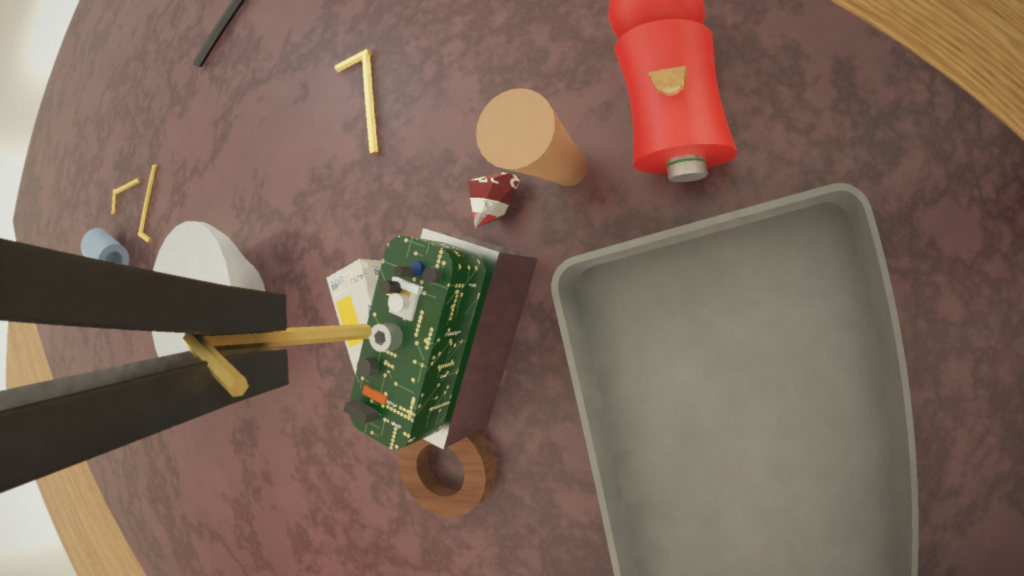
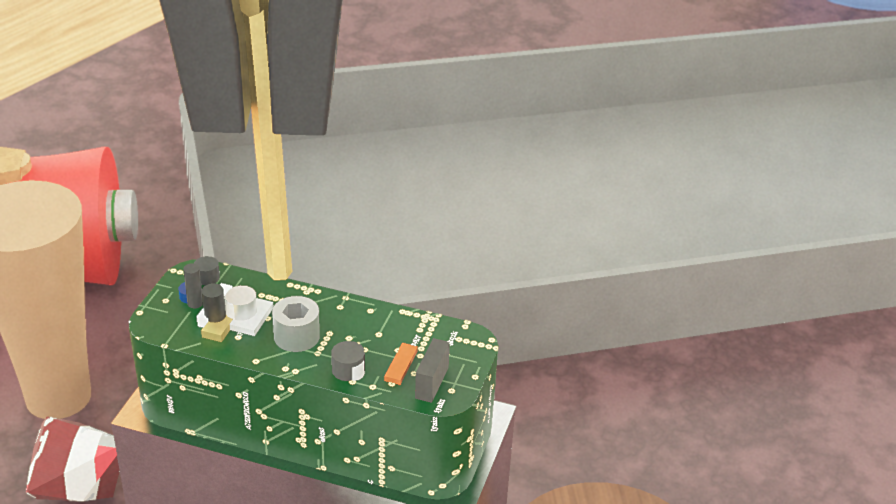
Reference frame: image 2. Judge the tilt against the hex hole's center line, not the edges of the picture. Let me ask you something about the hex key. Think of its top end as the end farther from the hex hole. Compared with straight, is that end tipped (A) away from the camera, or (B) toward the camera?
B
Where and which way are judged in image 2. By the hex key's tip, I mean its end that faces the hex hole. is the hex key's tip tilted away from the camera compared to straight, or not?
yes
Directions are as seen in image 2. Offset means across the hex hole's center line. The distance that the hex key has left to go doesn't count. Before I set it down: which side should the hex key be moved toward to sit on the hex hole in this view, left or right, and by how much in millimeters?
Right, 2.5 millimeters
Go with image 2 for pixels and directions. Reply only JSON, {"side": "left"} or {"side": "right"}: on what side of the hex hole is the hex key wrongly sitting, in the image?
{"side": "left"}
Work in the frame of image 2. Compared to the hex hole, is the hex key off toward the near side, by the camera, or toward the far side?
Toward the far side, 1.8 mm.
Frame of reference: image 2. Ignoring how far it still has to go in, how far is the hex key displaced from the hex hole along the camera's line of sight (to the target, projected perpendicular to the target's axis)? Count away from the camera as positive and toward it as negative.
+1.8 mm
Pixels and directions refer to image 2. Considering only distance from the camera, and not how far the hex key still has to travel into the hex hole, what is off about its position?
It is too far from the camera
